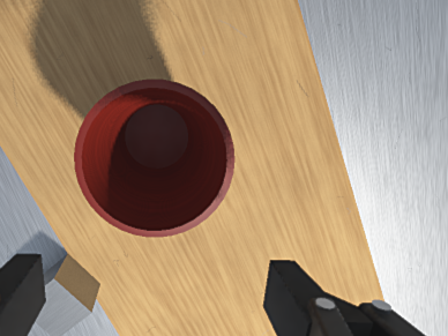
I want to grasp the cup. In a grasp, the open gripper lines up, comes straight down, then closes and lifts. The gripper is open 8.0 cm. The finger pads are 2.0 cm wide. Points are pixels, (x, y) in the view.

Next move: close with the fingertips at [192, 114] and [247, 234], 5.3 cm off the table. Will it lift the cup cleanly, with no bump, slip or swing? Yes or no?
No
